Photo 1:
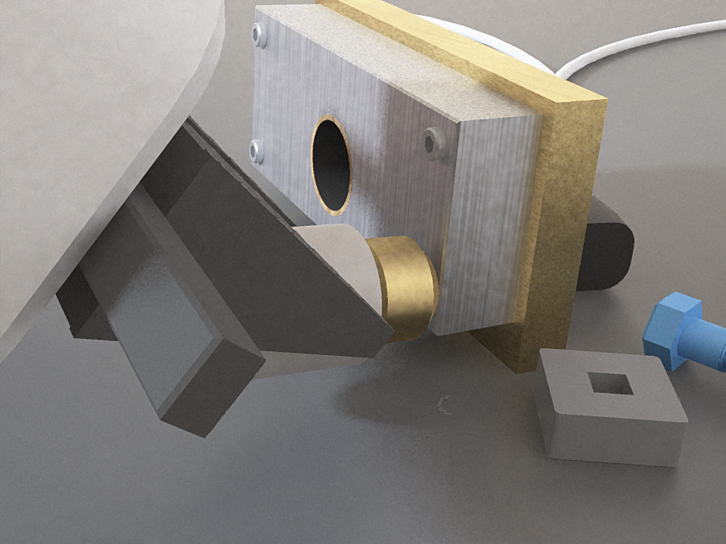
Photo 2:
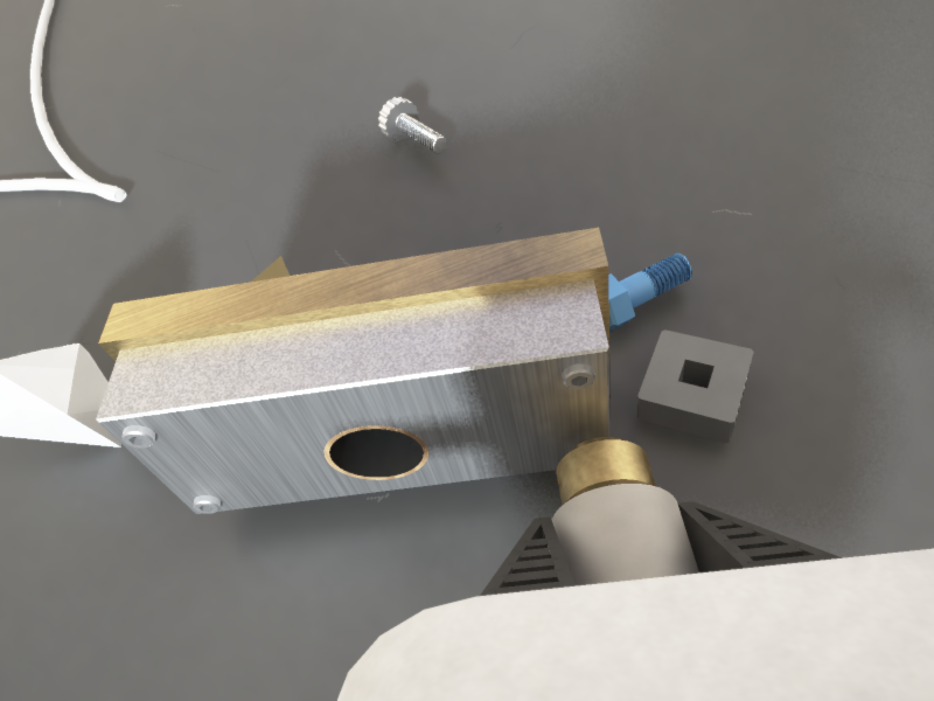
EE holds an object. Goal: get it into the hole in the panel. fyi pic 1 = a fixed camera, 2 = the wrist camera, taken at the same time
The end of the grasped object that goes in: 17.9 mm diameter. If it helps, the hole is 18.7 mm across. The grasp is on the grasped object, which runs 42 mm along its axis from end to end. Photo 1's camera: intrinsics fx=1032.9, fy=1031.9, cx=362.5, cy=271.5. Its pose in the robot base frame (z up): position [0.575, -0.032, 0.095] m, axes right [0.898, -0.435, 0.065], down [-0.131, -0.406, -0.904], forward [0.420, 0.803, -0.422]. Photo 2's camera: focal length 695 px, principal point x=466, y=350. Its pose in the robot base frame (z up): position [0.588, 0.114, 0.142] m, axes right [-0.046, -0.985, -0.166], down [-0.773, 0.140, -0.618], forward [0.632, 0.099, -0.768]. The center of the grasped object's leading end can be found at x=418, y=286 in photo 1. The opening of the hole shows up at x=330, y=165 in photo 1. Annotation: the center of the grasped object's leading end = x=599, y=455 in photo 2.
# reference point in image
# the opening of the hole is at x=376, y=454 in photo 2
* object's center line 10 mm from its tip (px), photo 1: x=367, y=291
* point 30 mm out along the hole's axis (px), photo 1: x=188, y=179
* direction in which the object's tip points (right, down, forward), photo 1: [0.88, -0.09, 0.47]
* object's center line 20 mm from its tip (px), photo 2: x=621, y=548
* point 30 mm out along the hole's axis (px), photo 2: x=370, y=605
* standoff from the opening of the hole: 2.6 mm
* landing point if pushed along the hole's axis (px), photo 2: x=596, y=444
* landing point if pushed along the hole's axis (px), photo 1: x=432, y=284
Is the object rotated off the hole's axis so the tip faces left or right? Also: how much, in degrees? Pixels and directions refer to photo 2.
left, 2 deg
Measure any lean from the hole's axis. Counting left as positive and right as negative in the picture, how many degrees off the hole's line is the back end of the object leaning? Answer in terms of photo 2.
-2°
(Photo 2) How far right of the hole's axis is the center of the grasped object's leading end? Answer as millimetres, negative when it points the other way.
44.1
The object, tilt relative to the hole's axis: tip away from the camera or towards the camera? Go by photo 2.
away
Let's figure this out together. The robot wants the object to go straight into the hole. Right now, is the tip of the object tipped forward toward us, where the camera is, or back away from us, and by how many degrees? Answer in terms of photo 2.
Back away from us, 4 degrees.
